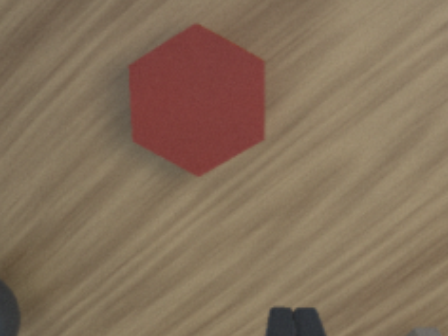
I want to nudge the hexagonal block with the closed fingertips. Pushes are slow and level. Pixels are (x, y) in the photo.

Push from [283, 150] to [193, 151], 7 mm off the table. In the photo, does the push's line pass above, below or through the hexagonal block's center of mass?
Below it

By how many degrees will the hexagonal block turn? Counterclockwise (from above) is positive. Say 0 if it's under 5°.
-35
